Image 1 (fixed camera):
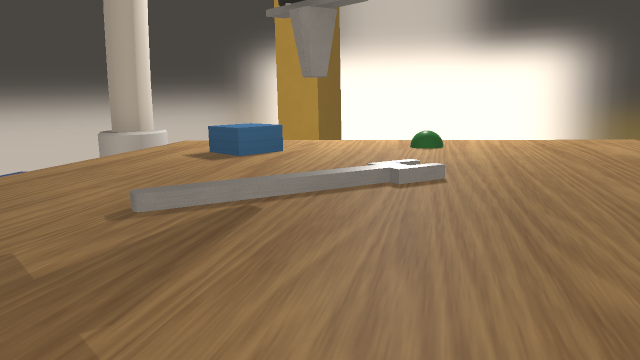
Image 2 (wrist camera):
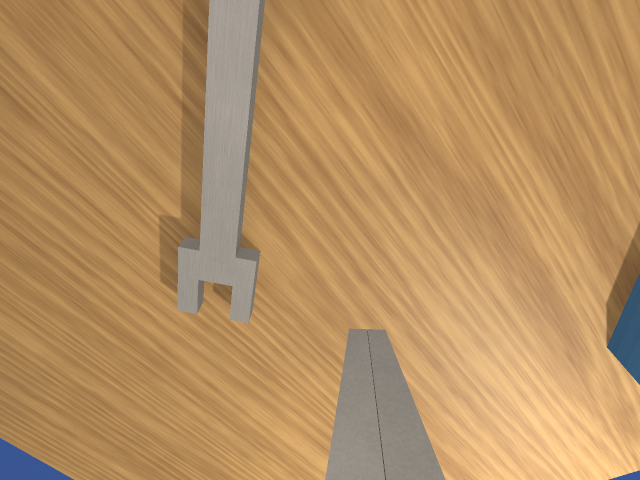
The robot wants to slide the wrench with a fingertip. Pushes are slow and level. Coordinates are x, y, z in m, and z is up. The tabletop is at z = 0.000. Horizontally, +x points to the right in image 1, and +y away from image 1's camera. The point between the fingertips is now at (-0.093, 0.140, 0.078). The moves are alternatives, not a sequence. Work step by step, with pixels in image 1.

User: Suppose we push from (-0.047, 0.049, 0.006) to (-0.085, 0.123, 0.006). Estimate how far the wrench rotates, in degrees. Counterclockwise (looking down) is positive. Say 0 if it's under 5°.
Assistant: Center of mass: (313, 180)
Path: (385, 181) to (326, 167)
Looking along the push, its line passes 0.037 m right of the center of mass.
Pushing on the right turns it counterclockwise.
Answer: 30

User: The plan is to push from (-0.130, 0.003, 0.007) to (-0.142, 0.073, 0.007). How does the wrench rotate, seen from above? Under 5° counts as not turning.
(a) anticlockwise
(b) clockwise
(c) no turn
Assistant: Center of mass: (313, 180)
Path: (252, 197) to (248, 177)
Looking along the push, its line passes 0.044 m left of the center of mass.
Pushing on the left turns it clockwise.
Answer: b

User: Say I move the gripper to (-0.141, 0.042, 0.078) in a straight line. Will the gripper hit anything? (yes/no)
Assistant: Path of the gripper's tip: (314, 77) to (238, 74)
Height above the table: 0.078 m to 0.078 m
Nothing is in the way.
Answer: no
